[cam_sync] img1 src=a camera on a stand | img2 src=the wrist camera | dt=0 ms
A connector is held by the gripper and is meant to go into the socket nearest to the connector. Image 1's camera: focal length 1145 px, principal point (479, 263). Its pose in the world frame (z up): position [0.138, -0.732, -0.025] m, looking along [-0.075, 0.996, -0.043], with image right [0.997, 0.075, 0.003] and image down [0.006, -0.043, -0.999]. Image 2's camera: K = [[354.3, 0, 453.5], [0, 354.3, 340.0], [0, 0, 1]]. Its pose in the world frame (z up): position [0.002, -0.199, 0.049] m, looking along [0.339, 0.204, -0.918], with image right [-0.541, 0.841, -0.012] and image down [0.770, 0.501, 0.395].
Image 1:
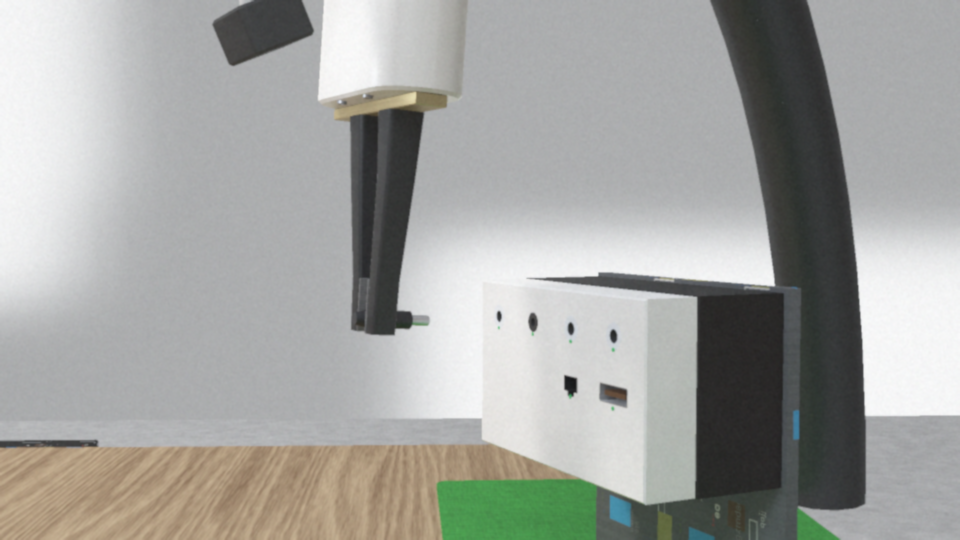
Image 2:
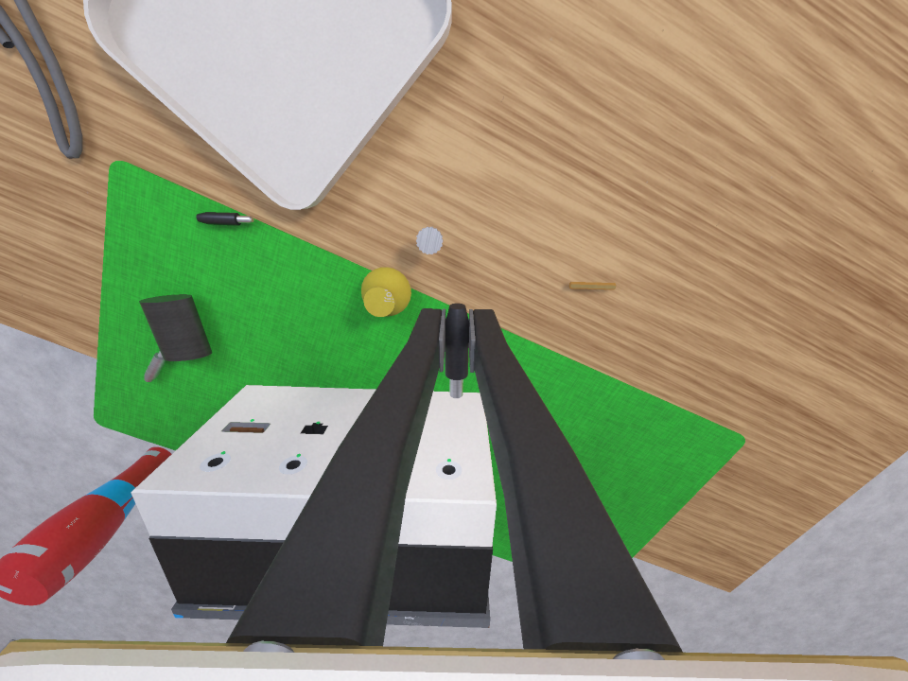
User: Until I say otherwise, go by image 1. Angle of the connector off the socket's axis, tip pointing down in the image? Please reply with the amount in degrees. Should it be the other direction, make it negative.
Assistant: +4
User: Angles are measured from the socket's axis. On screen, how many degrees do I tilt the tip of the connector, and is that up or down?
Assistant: 4°, up
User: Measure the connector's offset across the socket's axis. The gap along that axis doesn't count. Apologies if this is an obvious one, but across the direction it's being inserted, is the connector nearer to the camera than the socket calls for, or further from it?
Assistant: further
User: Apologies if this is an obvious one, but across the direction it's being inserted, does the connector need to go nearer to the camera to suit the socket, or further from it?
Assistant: nearer
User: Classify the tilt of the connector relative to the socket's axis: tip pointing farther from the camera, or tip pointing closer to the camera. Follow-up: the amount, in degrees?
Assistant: farther, 2°
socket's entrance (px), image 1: (499, 316)
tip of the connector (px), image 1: (428, 320)
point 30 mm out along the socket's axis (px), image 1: (447, 318)
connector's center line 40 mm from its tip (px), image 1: (355, 318)
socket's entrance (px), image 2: (448, 469)
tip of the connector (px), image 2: (456, 396)
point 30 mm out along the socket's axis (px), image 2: (450, 415)
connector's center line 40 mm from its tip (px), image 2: (457, 307)
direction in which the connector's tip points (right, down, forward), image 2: [-0.01, 0.89, 0.46]
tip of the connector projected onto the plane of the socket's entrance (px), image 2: (453, 468)
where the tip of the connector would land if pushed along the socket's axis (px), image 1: (497, 317)
